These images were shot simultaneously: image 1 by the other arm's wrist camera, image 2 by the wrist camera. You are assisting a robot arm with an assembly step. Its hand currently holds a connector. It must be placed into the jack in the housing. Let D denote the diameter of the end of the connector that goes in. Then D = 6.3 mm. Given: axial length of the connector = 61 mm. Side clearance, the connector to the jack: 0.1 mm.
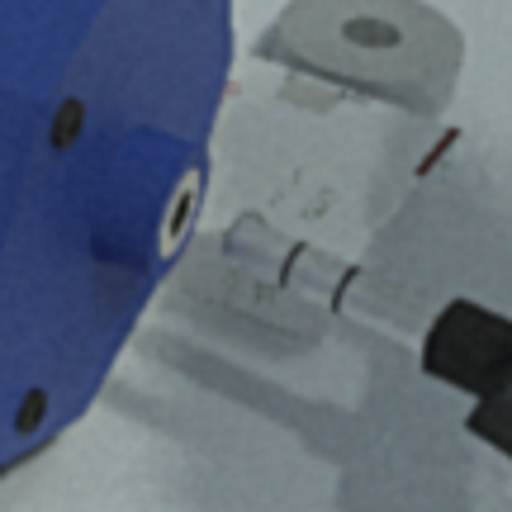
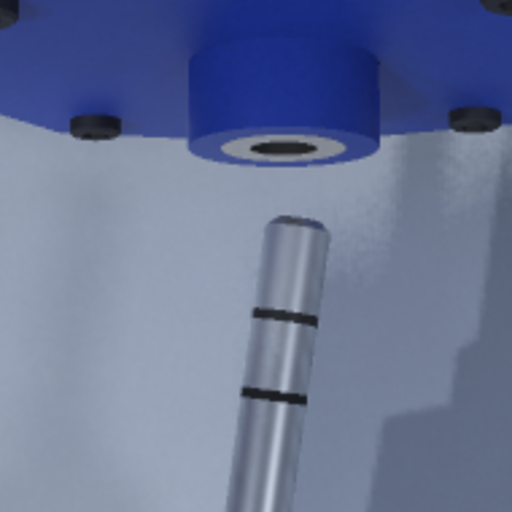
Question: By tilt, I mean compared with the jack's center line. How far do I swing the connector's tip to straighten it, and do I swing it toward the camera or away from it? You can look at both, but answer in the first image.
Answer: 7°, toward the camera

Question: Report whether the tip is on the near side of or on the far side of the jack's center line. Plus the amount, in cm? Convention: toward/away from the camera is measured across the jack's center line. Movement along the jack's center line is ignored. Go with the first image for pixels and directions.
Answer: 0.2 cm to the far side

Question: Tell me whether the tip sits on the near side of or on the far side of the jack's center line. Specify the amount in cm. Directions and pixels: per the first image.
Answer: 0.2 cm to the far side

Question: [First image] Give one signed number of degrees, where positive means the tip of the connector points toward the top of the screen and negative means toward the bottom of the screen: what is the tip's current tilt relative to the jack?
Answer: 5

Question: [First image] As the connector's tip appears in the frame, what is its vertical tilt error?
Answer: Tip tilted up
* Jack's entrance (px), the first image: (180, 213)
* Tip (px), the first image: (231, 236)
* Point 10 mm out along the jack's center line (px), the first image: (252, 239)
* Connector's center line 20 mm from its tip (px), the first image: (369, 300)
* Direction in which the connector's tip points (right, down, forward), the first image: [-0.79, -0.43, 0.44]
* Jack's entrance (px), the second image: (283, 148)
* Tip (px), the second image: (299, 220)
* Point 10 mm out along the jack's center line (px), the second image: (283, 251)
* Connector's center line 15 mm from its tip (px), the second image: (277, 375)
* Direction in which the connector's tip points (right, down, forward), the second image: [0.14, -0.99, -0.01]
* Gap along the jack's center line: 0.7 cm
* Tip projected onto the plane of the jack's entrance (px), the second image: (299, 151)
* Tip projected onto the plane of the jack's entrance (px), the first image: (182, 218)
